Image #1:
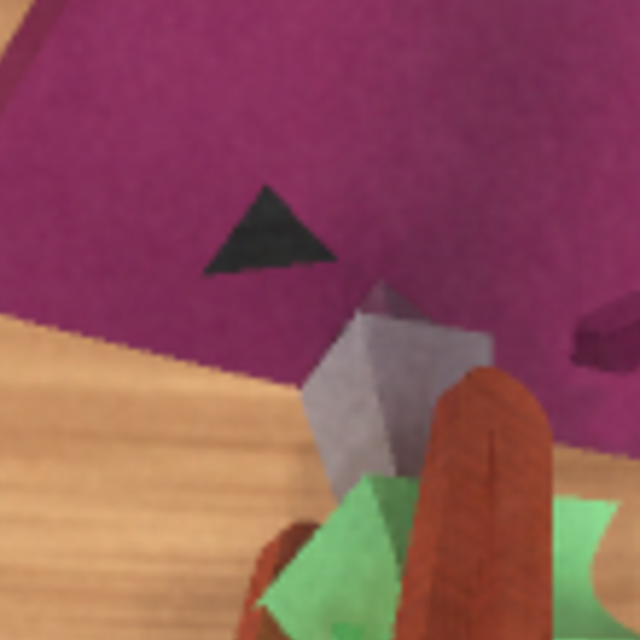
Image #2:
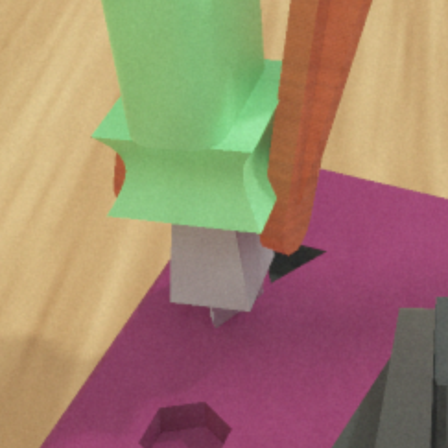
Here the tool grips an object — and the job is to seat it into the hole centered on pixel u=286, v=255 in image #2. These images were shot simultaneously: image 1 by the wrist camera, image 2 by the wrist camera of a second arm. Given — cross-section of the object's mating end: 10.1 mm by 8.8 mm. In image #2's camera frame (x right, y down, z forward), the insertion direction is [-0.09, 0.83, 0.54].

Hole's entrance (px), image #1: [268, 240]
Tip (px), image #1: [384, 315]
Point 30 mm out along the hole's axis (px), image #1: [332, 527]
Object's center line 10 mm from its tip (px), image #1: [402, 408]
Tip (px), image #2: [227, 303]
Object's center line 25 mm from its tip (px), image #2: [210, 175]
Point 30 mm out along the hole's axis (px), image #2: [290, 107]
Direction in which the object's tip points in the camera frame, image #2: [0.01, 0.85, 0.53]
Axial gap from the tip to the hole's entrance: 1 mm
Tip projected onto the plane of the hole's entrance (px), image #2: [227, 306]
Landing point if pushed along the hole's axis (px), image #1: [382, 310]
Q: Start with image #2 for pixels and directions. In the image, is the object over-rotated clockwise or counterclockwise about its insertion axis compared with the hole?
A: counterclockwise
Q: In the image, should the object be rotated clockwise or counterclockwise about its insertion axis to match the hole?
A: clockwise
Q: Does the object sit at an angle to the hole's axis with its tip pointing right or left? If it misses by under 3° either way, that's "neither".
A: Right
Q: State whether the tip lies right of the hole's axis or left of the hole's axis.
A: Left
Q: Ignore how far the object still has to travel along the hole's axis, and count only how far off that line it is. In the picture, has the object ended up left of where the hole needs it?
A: Yes
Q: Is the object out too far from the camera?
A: No
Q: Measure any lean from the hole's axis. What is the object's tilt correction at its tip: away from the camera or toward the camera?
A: The tip needs 2° away from the camera.
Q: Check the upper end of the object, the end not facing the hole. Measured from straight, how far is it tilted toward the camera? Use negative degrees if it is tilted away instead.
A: -2°
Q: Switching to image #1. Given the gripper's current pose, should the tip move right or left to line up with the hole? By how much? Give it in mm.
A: 8 mm left
